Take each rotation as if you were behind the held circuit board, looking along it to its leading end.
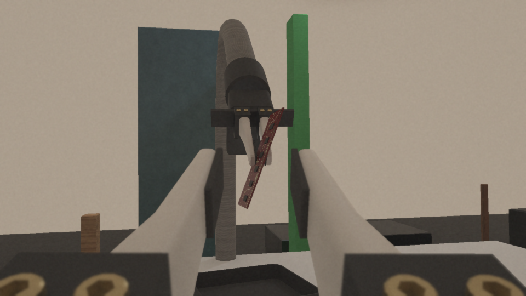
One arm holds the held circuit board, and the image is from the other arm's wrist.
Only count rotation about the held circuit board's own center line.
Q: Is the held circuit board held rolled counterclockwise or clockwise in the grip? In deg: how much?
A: 22° counterclockwise
